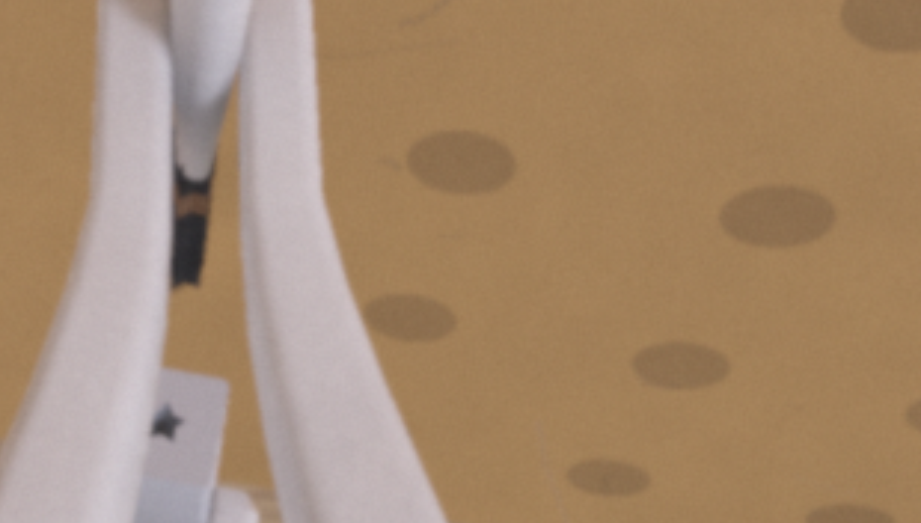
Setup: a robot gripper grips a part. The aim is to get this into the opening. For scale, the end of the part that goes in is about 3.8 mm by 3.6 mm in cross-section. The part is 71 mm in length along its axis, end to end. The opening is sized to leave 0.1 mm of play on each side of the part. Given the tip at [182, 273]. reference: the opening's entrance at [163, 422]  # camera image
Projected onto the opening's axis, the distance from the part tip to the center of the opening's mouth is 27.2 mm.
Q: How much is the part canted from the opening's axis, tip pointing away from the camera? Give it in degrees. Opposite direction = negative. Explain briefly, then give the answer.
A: If it were straight, the part would be seen about 30° from end-on
It's seen about 38° from end-on
Its tail end leans 38 - 30 = 8° away from the camera, so its tip points towards the camera
So: -8
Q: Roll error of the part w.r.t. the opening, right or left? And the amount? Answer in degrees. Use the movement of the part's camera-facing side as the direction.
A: right, 19°
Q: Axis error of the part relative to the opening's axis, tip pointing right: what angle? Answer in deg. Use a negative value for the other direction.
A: -1
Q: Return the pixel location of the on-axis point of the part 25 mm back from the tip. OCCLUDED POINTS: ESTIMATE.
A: [204, 50]
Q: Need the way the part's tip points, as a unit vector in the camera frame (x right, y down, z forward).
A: [-0.07, 0.72, 0.69]
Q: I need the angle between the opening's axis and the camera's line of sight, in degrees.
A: 24°
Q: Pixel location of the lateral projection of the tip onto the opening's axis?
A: [173, 281]
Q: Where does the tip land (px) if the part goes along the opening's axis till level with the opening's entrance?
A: [171, 415]
